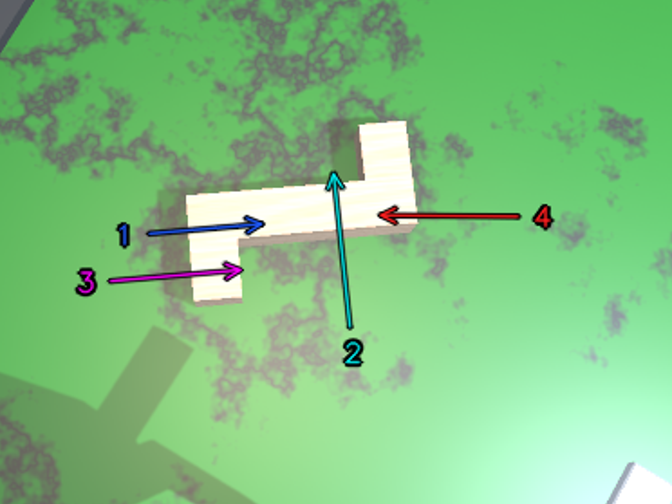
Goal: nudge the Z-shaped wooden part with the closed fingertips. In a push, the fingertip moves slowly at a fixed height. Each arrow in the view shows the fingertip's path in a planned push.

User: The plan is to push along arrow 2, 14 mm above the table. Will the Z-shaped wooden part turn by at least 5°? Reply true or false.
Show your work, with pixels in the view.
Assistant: The push goes from (350, 327) to (333, 174).
In the view, it goes mostly up.
The center of mass is at (300, 214).
The push's line passes right of the center of mass.
Pushing up, right of the center of mass, turns it counterclockwise.
Answer: true
